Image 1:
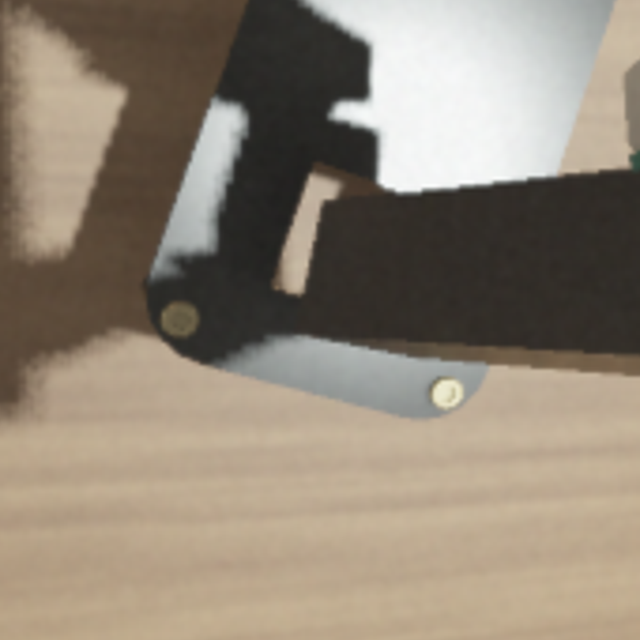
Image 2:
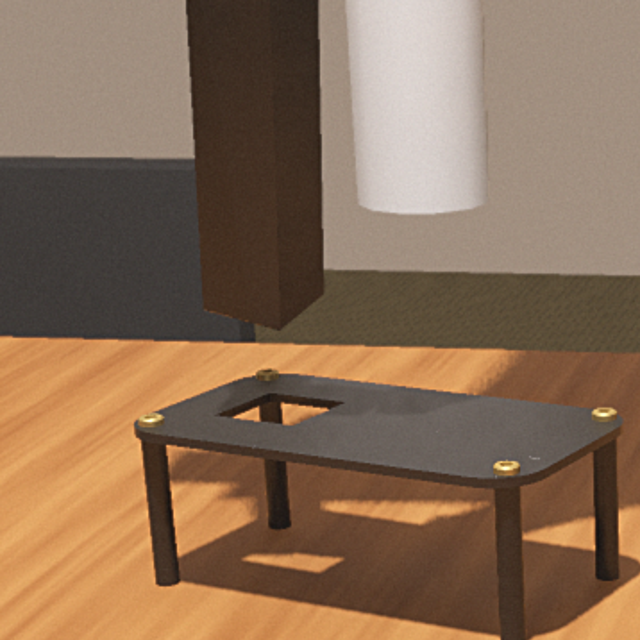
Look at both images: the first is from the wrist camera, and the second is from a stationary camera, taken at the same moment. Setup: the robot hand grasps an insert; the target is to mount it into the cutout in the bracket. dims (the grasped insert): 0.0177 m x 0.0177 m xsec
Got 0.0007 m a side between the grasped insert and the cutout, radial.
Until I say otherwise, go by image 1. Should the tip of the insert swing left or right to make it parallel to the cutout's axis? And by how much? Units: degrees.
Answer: right, 14 deg
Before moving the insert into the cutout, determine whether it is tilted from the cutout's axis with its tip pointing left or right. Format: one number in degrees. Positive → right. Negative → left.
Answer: -14
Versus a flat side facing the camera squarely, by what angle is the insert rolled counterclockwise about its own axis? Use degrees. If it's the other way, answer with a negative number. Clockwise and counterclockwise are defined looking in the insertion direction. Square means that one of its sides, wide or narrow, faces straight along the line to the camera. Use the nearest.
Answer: -12
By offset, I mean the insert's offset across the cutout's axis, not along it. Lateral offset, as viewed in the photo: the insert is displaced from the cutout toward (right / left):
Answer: Left
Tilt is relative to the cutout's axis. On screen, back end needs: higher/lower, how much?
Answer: Lower, 6°
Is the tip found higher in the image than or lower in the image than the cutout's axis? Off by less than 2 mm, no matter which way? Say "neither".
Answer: lower
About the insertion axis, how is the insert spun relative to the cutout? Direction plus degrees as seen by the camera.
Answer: CCW 4°
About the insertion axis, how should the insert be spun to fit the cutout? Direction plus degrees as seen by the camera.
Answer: CW 4°
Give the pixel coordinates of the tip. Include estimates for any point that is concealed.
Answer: (368, 281)
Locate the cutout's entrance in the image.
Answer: (357, 244)
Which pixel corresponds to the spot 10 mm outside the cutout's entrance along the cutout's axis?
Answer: (372, 252)
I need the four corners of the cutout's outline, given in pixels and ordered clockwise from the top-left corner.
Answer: (315, 161), (439, 204), (397, 325), (270, 287)
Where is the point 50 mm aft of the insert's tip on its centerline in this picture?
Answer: (587, 280)
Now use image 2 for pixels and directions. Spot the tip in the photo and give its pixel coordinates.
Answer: (264, 304)
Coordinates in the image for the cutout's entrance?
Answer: (280, 408)
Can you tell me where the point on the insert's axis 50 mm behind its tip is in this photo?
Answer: (255, 67)
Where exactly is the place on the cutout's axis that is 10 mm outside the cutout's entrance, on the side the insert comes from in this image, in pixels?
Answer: (277, 361)
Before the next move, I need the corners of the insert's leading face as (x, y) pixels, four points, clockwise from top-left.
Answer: (208, 311), (250, 278), (319, 297), (279, 330)
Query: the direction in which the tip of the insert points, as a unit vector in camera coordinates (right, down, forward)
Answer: [-0.07, 0.80, 0.59]
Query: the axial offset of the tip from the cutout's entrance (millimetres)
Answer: 21.0 mm
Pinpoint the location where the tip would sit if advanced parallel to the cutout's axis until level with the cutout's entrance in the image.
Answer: (272, 404)
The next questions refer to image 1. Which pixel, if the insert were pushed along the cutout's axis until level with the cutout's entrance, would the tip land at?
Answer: (336, 263)
